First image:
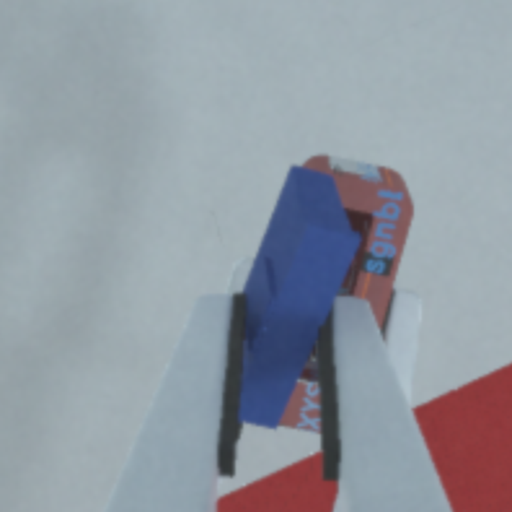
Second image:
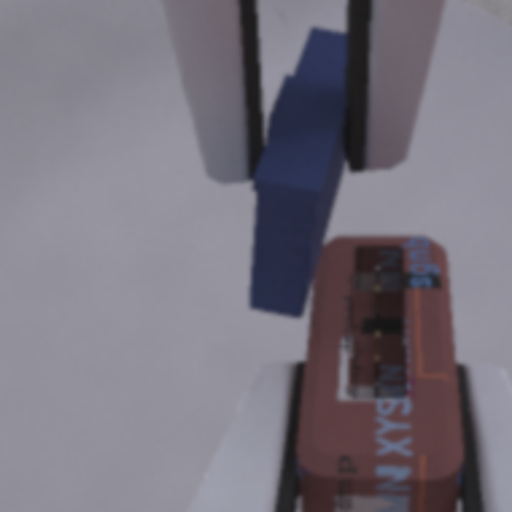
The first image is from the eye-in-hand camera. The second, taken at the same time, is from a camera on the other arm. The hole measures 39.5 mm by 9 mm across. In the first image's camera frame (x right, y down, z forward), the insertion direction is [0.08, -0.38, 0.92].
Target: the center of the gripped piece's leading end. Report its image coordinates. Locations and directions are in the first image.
[277, 258]
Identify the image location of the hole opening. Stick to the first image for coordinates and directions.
[330, 299]
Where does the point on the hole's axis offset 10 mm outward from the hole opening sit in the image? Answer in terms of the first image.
[331, 319]
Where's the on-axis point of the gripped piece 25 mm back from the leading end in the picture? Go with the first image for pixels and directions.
[290, 332]
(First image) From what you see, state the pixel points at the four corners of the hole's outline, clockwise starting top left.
[330, 204], [375, 214], [329, 385], [288, 377]
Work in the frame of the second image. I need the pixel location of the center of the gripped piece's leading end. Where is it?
[300, 233]
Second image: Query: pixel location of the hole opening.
[377, 314]
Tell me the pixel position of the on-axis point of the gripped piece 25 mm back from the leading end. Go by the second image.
[315, 104]
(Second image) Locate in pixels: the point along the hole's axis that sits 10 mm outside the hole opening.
[378, 264]
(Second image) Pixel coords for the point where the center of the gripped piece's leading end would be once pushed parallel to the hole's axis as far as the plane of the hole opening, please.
[302, 278]
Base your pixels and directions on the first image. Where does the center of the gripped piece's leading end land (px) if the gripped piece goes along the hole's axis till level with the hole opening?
[278, 242]
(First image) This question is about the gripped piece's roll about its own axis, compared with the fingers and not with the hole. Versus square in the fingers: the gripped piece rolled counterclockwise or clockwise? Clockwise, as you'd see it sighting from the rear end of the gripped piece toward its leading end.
Clockwise
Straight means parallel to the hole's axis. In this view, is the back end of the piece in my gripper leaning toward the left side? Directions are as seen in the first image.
No
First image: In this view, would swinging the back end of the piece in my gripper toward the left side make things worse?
No
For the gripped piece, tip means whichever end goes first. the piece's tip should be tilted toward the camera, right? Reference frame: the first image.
no
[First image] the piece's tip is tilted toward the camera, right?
yes
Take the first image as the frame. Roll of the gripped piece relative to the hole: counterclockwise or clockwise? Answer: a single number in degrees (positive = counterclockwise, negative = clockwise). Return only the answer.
-7
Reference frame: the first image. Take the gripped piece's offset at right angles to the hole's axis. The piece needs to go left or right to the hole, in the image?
Right
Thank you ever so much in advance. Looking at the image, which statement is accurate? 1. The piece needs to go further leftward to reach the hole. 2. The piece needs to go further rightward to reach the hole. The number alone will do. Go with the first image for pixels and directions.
2
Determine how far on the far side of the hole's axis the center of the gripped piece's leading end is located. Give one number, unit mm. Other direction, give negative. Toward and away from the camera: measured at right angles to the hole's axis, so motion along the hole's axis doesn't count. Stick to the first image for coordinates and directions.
-13
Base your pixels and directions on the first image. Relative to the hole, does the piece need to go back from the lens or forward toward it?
Back from the lens, 13 mm.
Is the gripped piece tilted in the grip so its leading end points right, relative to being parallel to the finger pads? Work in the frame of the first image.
No
